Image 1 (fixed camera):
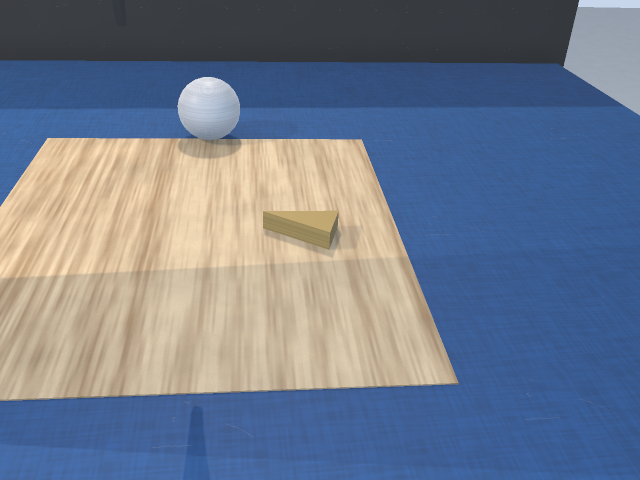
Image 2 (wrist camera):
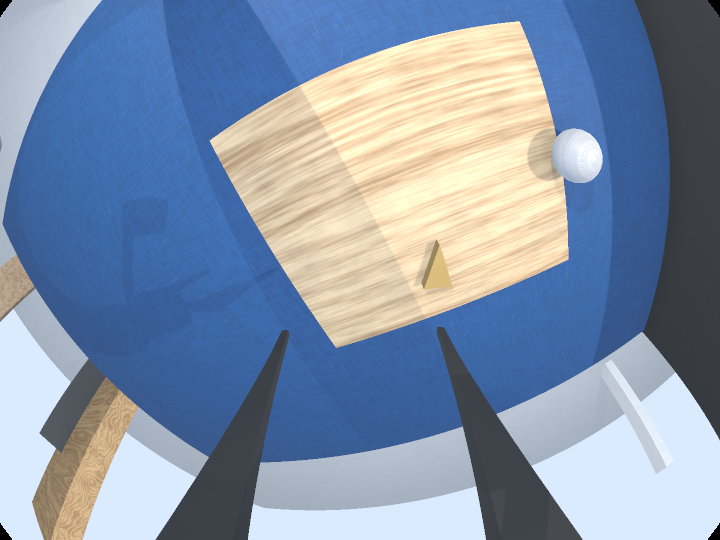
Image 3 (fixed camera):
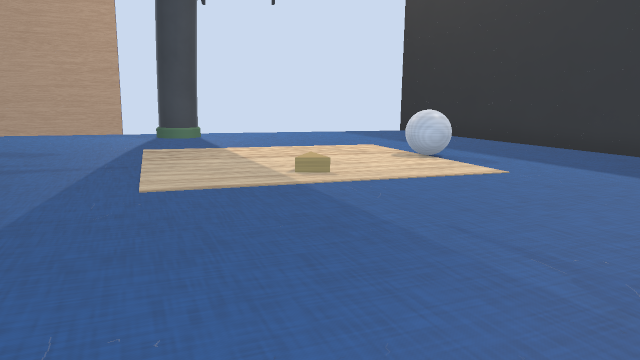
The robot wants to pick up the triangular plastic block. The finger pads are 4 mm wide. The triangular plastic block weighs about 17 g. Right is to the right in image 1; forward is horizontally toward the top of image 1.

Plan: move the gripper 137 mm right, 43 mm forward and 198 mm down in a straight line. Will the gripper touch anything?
Yes.
